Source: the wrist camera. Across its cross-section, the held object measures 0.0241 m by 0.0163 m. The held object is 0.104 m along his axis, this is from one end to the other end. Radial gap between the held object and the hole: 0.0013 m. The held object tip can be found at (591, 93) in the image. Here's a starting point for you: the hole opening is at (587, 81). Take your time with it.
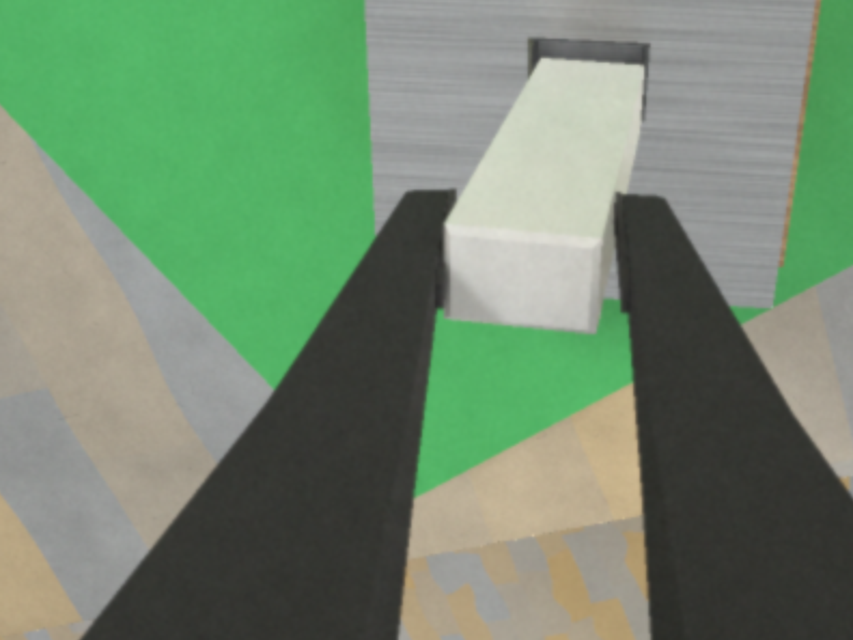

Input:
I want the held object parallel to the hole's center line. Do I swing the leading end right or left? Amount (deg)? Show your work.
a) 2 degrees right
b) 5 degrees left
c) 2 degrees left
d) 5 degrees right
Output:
Leading end at (591, 93)
50 mm back along its center line: (564, 165)
If it were straight, that would be at (583, 188)
The difference has a component of 20.9 px left
At about 5.08 px/mm, that's 20.9 / 5.08 = 4.1 mm
Its tail end leans asin(4.1 / 50) = 5° that way, so its leading end points right
Final answer: b

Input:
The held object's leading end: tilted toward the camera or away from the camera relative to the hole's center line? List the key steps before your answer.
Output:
If it were straight, the held object would be seen about 22° from end-on
It's seen about 17° from end-on
Its tail end leans 22 - 17 = 5° toward the camera, so its leading end points away from the camera
Final answer: Away

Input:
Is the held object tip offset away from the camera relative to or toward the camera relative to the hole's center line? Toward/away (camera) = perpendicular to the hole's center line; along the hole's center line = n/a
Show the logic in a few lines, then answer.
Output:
Leading end at (591, 93), hole at (587, 81)
Gap along the axis ≈ 5.2 mm
Pushed straight in, it lands at (592, 85)
Its miss has a component of 3.7 px away from the camera
Scale that way ≈ 3.9 px/mm
Offset = 3.7 / 3.9 = 0.9 mm
Final answer: Away
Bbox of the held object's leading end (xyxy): [544, 62, 639, 125]
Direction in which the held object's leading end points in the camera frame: [0.16, -0.36, 0.92]
